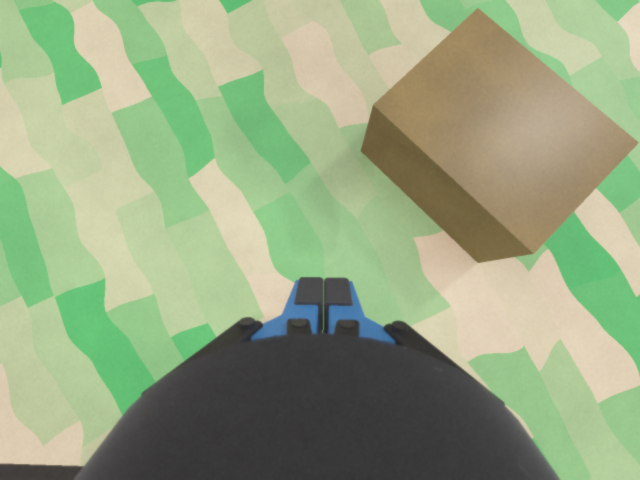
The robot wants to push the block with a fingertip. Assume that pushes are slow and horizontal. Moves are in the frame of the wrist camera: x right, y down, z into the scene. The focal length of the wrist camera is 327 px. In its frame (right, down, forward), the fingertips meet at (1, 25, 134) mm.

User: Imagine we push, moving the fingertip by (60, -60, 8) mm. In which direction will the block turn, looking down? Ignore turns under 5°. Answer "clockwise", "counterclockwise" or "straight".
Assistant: straight

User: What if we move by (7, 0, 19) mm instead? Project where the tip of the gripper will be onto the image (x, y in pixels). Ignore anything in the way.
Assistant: (337, 294)

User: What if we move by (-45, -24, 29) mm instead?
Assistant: (233, 243)
